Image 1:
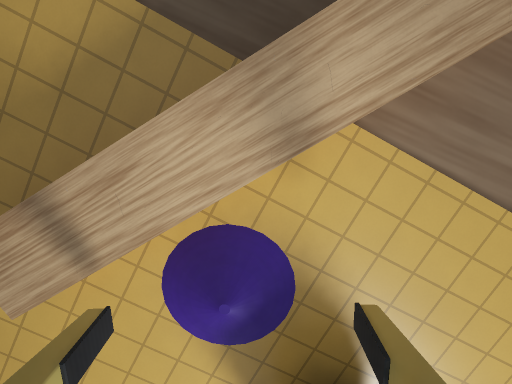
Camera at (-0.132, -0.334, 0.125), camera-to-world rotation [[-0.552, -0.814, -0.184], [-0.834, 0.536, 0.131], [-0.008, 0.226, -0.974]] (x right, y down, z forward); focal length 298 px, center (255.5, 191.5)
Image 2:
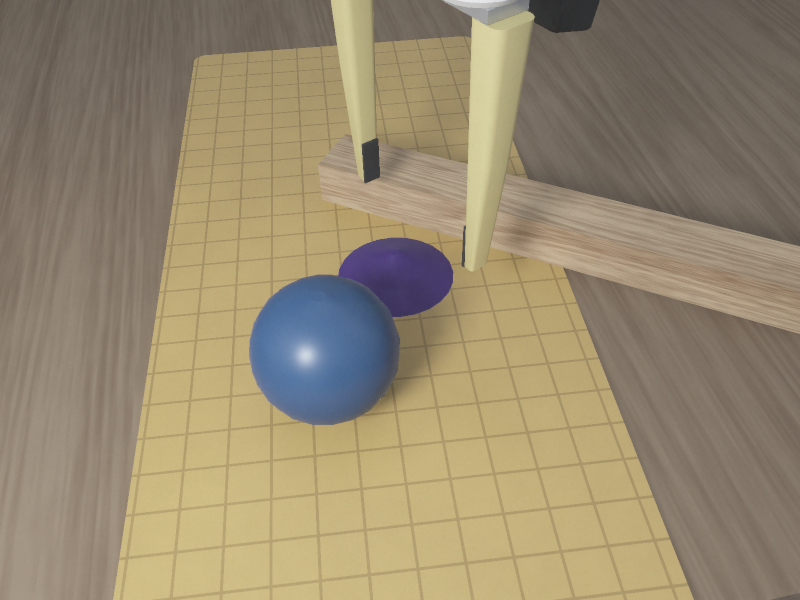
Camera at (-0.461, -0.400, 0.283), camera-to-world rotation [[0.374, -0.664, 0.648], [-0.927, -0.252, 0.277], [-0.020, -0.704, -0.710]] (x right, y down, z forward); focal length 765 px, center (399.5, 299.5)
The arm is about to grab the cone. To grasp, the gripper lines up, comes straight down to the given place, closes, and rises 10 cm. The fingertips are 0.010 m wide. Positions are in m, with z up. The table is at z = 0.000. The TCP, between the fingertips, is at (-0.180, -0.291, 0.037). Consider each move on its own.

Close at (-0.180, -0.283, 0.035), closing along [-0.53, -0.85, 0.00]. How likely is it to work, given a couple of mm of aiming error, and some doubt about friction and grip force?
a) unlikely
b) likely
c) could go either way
a

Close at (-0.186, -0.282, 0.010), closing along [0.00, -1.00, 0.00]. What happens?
It slips out of the fingers as they lift.
